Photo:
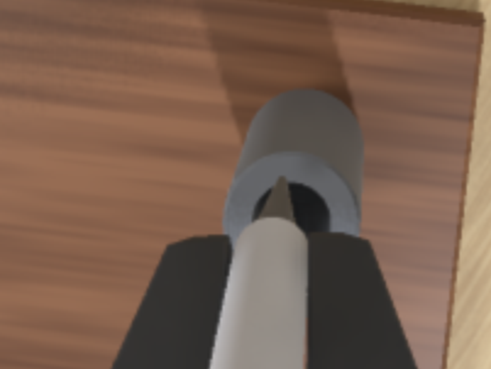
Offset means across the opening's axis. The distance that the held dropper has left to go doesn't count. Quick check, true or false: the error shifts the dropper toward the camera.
True
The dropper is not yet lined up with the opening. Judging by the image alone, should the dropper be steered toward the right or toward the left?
Toward the right
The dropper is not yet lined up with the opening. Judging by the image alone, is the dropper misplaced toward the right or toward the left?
Toward the left
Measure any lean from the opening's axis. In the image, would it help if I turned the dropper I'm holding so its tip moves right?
Yes
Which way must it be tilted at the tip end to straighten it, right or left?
right
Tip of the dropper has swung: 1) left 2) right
1
